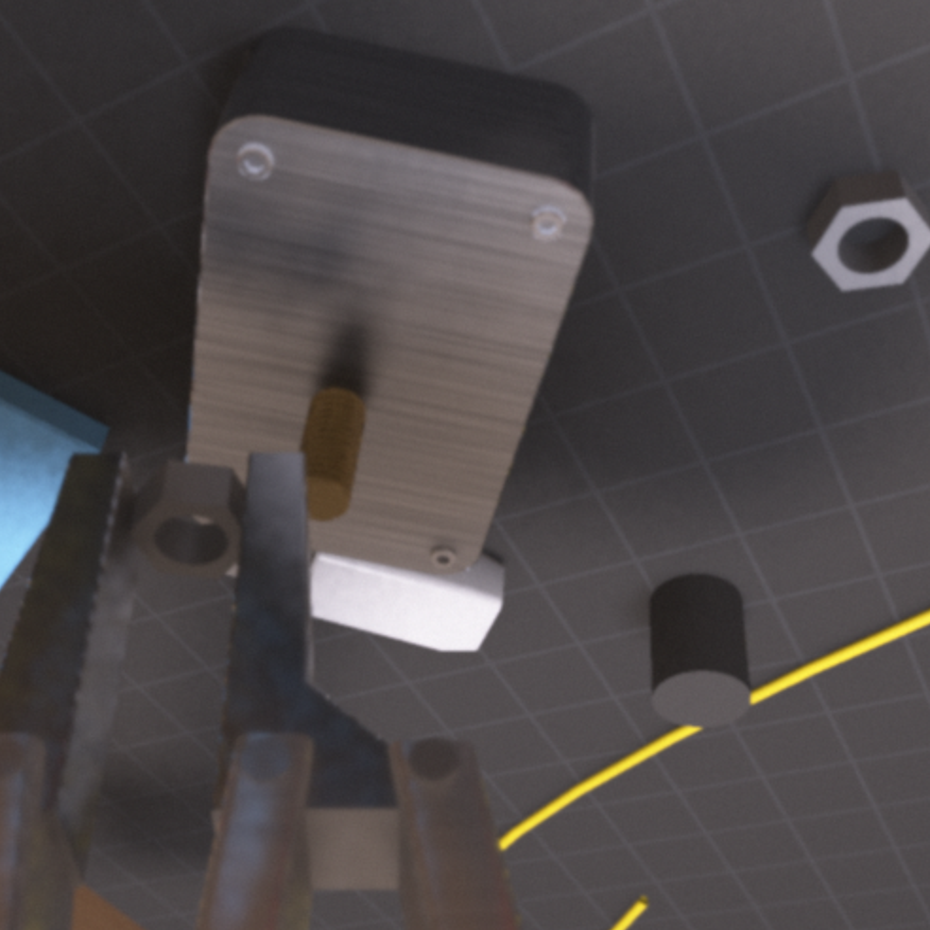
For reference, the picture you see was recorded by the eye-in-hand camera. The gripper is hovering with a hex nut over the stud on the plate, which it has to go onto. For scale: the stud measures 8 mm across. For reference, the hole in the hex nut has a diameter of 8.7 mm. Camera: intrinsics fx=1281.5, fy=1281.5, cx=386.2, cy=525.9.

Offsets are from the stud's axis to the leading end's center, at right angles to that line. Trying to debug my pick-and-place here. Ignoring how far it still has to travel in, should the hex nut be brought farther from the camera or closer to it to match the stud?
Farther
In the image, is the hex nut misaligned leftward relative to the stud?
Yes
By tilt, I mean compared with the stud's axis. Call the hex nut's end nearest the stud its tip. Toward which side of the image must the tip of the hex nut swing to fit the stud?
Right
